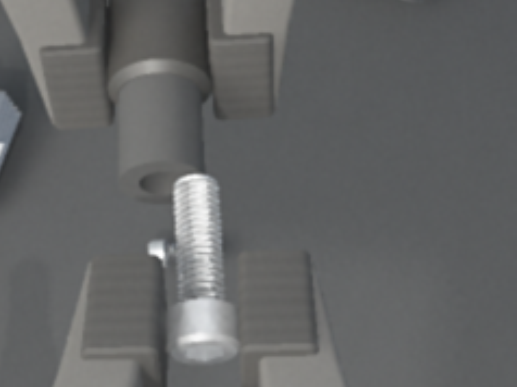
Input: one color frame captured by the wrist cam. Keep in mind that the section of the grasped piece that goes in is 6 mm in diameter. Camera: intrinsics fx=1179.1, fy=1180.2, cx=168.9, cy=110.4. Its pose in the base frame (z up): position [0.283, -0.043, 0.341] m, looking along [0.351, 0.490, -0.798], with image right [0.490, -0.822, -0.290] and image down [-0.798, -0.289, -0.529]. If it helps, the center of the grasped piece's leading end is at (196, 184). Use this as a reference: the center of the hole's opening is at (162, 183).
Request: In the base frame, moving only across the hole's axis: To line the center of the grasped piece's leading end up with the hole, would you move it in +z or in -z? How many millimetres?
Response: +z, 0.7 mm
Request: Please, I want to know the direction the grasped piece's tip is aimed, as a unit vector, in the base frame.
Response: [0.85, 0.53, 0.02]
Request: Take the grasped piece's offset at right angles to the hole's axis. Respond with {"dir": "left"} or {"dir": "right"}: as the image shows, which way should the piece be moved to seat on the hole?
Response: {"dir": "left"}
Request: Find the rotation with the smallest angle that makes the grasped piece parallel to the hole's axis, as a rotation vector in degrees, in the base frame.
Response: [0, 1, 0]
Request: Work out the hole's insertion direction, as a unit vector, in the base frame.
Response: [0.85, 0.53, 0.01]
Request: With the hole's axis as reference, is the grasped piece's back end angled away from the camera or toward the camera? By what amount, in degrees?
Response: Away, 1°
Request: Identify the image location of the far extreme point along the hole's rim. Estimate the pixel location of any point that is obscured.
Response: (162, 194)
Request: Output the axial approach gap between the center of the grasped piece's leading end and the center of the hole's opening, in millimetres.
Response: 0.7 mm
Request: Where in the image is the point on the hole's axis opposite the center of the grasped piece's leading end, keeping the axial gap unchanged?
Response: (162, 188)
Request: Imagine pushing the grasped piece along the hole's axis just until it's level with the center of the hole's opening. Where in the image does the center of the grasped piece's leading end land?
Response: (196, 180)
